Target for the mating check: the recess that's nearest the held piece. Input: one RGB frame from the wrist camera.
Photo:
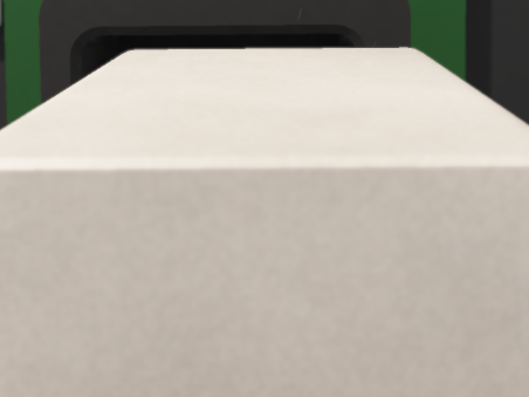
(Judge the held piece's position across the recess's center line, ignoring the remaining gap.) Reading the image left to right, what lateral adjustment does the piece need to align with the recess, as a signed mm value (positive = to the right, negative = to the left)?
-11 mm
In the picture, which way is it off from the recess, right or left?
right
